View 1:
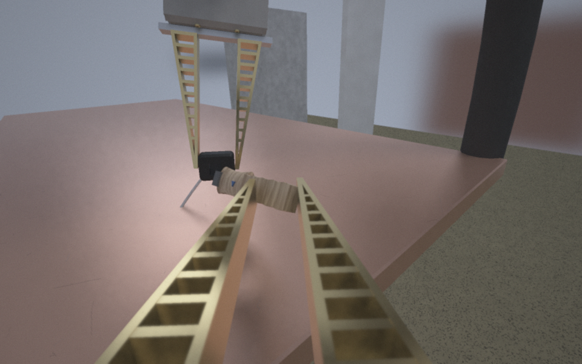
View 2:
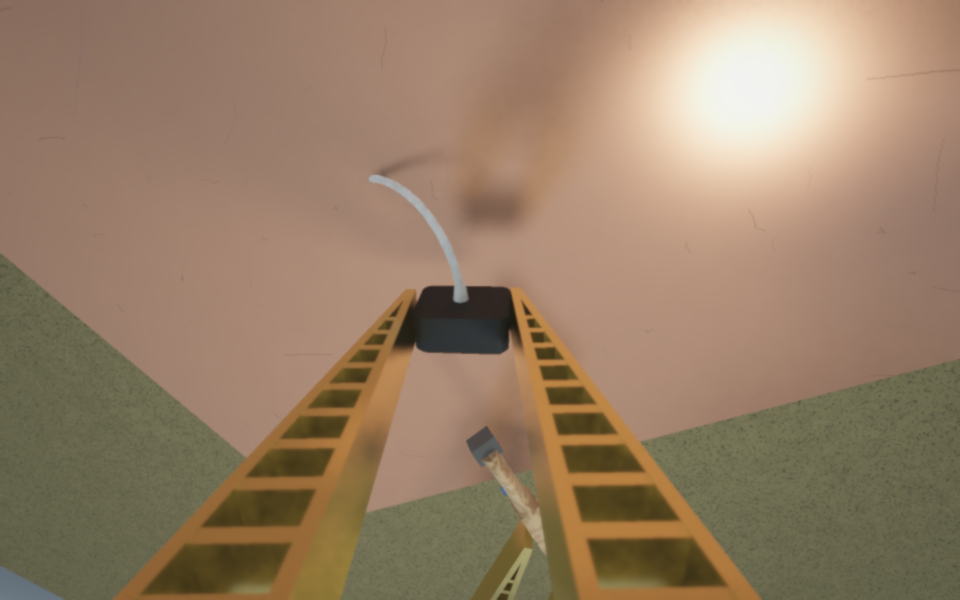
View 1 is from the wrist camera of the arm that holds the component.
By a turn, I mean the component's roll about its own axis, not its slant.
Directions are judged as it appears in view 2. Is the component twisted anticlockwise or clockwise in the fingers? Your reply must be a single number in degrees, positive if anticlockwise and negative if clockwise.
22
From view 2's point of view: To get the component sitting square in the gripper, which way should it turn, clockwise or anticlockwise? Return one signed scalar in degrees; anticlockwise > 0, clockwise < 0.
-22
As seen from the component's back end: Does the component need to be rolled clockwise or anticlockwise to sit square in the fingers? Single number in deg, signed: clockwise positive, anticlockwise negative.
-22
